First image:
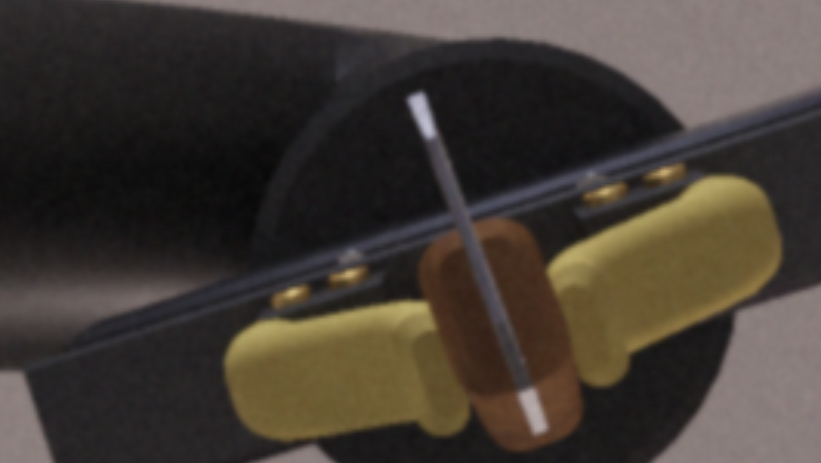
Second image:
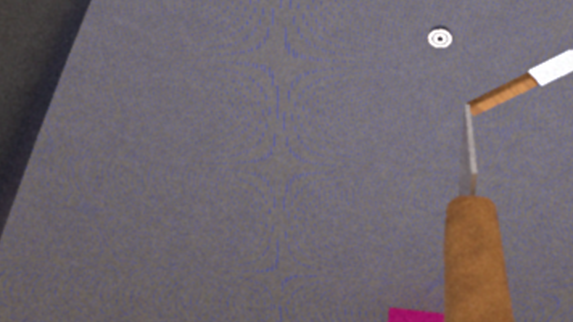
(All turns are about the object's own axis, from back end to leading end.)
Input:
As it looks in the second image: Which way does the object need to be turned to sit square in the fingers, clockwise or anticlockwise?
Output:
anticlockwise
